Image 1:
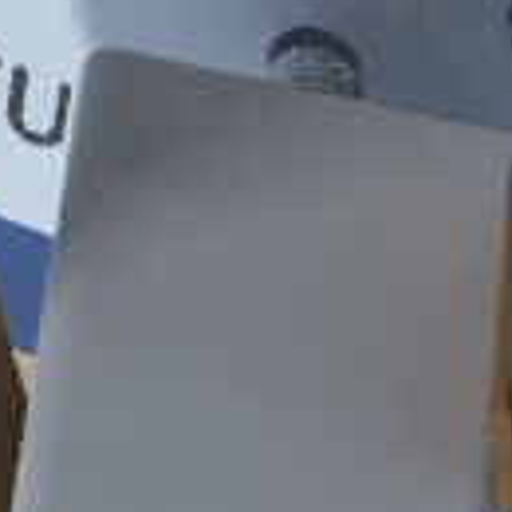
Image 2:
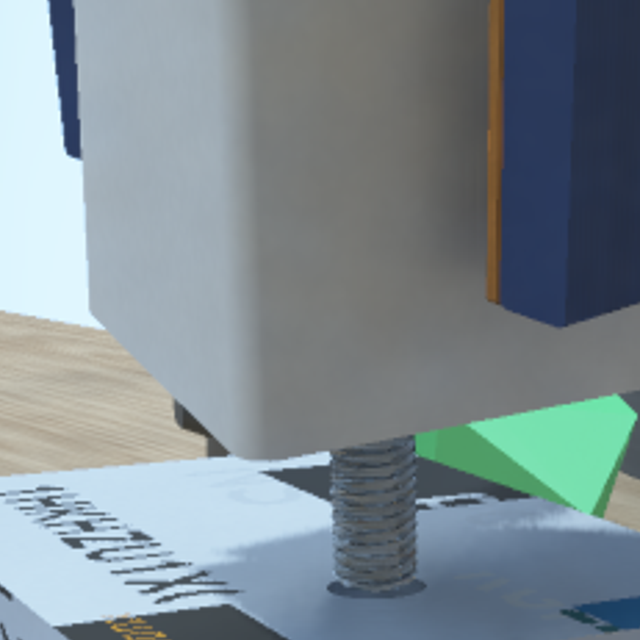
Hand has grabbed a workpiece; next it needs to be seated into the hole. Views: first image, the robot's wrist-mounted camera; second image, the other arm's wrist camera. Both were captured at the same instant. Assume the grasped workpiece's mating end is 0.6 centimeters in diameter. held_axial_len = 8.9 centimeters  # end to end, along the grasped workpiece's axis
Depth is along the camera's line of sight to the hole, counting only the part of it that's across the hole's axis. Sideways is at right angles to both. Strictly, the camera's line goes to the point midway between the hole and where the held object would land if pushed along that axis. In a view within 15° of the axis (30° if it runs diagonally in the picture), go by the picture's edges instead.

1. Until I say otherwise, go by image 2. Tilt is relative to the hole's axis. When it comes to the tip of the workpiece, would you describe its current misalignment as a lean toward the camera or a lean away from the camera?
Away
